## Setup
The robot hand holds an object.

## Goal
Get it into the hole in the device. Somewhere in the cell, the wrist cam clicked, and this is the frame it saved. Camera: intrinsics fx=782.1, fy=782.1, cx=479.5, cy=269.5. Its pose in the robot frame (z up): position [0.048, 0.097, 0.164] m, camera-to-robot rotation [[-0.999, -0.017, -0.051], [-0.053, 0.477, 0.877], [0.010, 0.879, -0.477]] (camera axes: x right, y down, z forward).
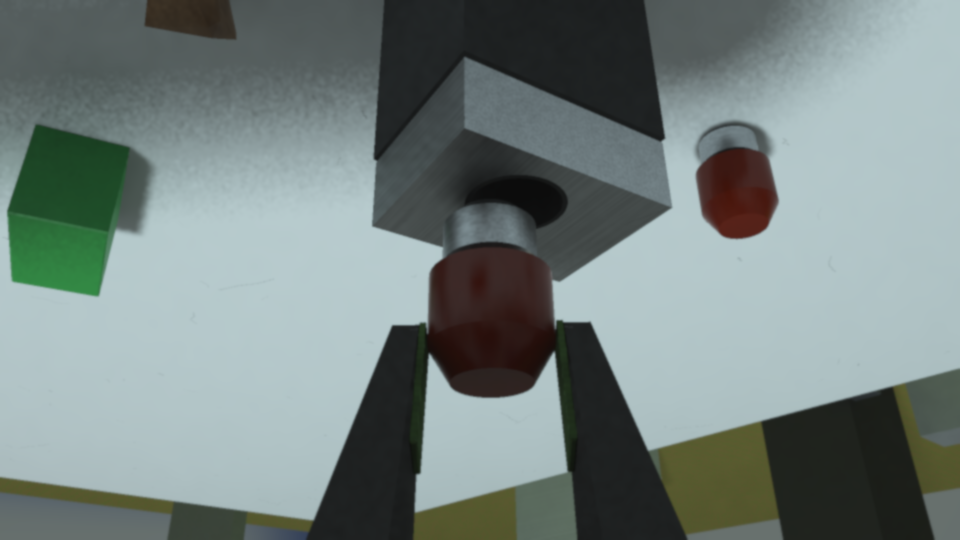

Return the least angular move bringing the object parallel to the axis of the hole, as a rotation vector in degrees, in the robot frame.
[0, 0, 0]
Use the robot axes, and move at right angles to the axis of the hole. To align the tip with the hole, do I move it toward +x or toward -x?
-x
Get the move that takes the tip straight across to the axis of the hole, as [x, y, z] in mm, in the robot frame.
[-5.4, -0.8, 0.0]
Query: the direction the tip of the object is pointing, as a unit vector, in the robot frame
[0.00, 0.00, -1.00]
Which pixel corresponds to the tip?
(489, 216)
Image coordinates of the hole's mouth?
(516, 204)
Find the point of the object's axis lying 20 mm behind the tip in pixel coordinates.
(490, 306)
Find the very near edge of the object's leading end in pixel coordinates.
(488, 198)
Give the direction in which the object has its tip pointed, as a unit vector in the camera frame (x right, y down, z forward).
[-0.01, -0.88, 0.48]
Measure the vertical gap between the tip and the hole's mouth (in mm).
2
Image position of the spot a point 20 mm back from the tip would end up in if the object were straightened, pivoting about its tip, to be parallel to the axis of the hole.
(490, 306)
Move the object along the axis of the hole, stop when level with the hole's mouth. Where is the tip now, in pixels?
(489, 206)
